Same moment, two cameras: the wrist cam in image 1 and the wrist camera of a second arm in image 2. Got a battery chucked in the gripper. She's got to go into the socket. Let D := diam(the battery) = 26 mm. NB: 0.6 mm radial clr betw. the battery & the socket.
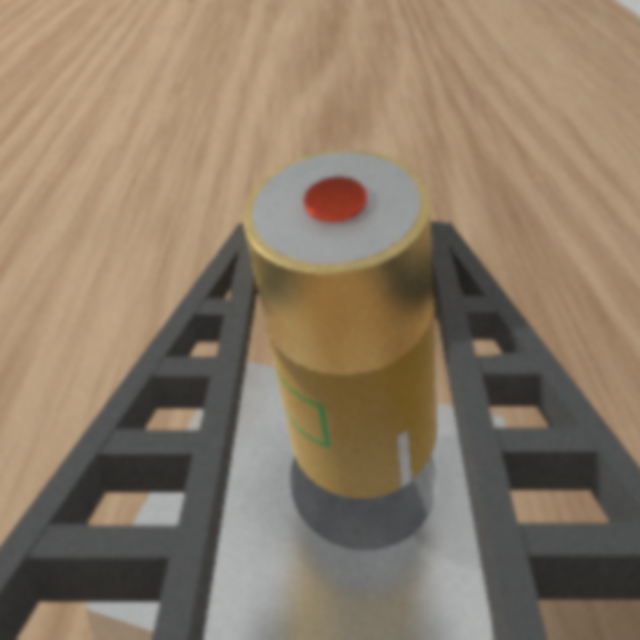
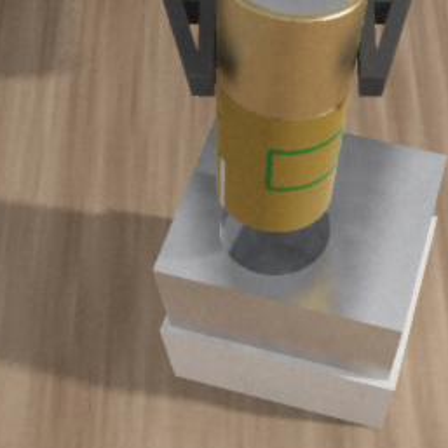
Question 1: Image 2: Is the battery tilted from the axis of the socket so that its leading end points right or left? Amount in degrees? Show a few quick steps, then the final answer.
Leading end at [274, 189]
30 mm back along its center line: [284, 74]
If it were straight, that would be at [271, 86]
The difference has a component of 13.6 px right
At about 5.27 px/mm, that's 13.6 / 5.27 = 2.6 mm
Its back end leans asin(2.6 / 30) = 5° that way, so its leading end points left
So: 5° left
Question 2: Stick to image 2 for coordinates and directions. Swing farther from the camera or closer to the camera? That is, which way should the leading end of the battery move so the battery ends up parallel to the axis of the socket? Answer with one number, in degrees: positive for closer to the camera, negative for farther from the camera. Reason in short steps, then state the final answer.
If it were straight, the battery would be seen about 38° from end-on
It's seen about 45° from end-on
Its back end leans 45 - 38 = 7° farther from the camera, so its leading end points closer to the camera
So: -7
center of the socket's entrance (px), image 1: [363, 475]
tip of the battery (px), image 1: [363, 423]
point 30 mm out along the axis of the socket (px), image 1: [363, 351]
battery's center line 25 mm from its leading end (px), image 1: [351, 325]
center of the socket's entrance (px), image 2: [275, 227]
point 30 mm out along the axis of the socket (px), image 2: [272, 140]
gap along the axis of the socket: 13.8 mm
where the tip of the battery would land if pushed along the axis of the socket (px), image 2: [275, 225]
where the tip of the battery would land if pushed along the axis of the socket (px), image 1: [363, 477]
